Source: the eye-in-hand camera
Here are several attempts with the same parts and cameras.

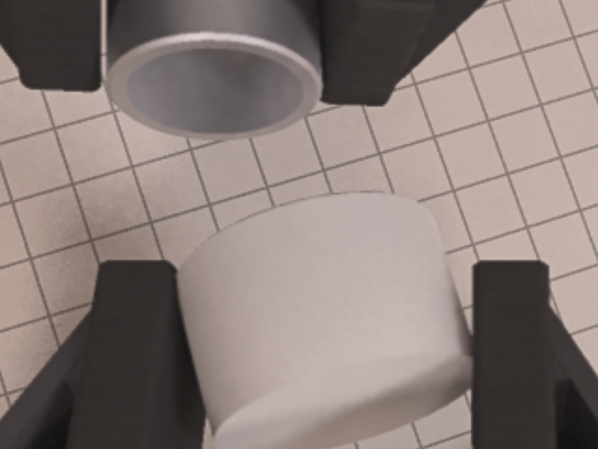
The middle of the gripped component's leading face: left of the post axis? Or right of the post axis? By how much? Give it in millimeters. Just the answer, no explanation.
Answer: Right, 7.4 mm

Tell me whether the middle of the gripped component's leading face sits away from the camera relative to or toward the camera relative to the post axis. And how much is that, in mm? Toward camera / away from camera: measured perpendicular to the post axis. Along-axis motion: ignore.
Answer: Away, 4.0 mm
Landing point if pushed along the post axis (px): (299, 115)

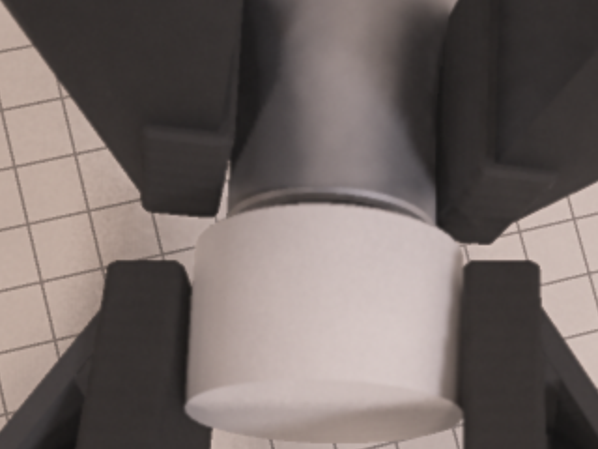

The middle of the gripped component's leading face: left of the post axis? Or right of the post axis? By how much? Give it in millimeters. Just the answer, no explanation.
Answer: 0.0 mm

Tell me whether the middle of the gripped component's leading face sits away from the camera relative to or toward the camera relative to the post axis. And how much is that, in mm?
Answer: 0.0 mm
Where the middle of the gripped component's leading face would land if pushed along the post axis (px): (331, 233)

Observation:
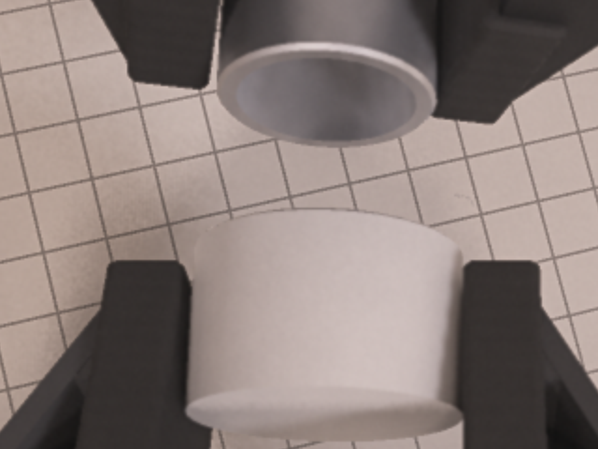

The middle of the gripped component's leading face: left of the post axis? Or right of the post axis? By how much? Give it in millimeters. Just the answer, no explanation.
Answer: Right, 0.7 mm

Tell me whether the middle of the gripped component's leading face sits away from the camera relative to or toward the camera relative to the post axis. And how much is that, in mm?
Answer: Away, 7.5 mm
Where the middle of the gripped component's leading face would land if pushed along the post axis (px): (334, 140)

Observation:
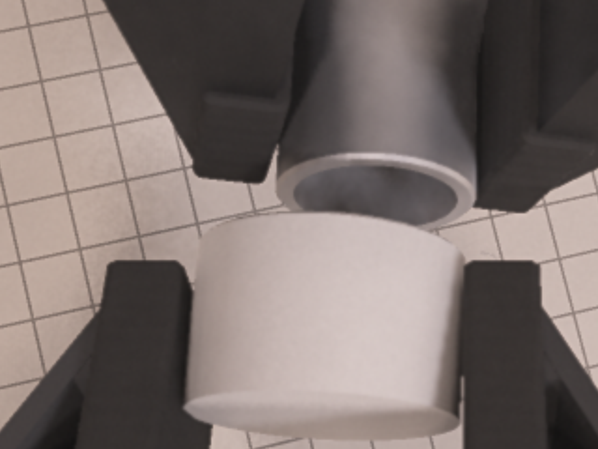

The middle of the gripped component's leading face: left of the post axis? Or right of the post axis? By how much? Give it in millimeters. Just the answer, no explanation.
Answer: Left, 3.6 mm

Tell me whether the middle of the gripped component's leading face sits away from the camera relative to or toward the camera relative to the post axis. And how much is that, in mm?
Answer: Toward, 3.2 mm
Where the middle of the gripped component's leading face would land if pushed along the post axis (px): (336, 183)

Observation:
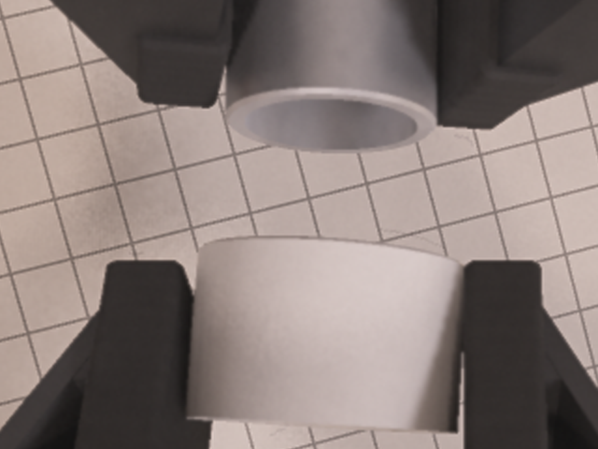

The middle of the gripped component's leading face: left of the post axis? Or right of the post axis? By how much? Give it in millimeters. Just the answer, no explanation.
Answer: Right, 0.4 mm

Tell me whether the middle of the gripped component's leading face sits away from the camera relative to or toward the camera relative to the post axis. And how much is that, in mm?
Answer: Away, 0.7 mm
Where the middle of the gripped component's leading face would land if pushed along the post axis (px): (336, 128)

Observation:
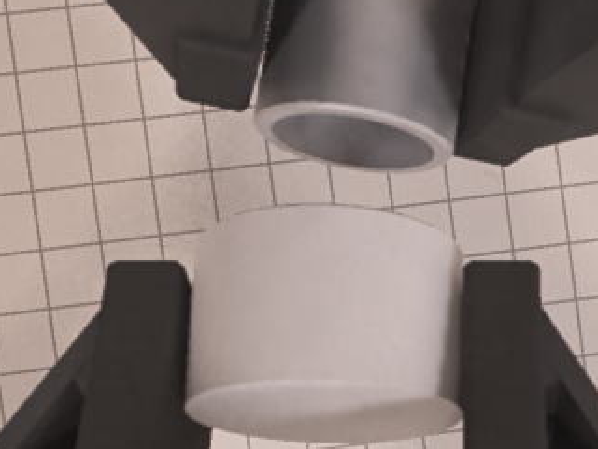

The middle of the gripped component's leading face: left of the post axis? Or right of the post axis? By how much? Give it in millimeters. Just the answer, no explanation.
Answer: Left, 0.5 mm

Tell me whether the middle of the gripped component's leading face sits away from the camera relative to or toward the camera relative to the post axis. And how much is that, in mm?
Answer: Toward, 3.1 mm
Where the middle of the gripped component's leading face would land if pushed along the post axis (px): (349, 131)

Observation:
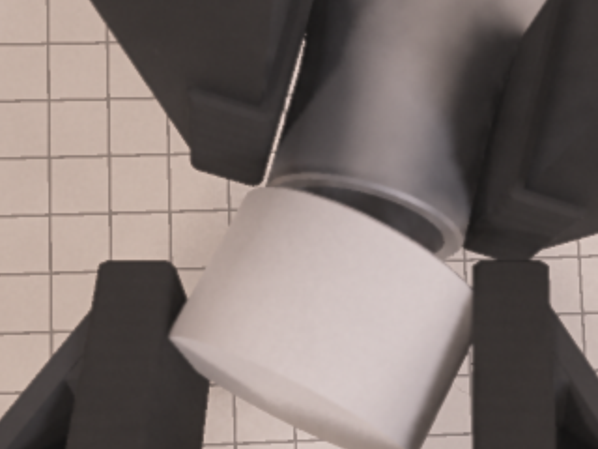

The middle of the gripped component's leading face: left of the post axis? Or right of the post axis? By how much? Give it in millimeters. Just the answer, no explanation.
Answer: Right, 1.0 mm

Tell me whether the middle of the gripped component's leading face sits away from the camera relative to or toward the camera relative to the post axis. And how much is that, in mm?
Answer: Toward, 1.8 mm
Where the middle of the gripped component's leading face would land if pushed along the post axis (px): (375, 220)

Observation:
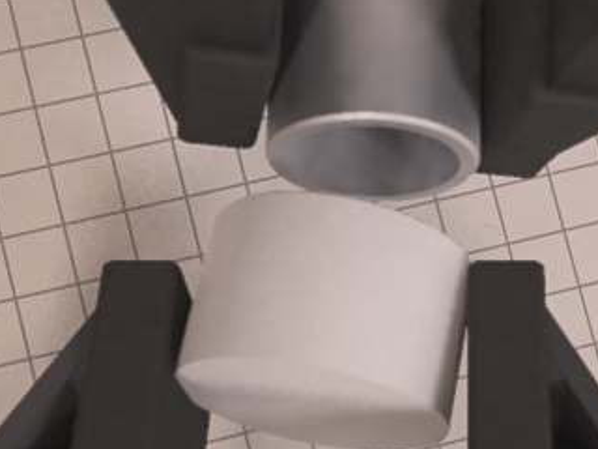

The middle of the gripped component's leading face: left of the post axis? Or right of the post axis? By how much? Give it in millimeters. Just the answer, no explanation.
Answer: Left, 2.3 mm

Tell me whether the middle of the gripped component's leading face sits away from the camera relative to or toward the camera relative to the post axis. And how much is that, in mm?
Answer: Away, 4.6 mm
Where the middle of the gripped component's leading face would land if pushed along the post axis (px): (347, 182)
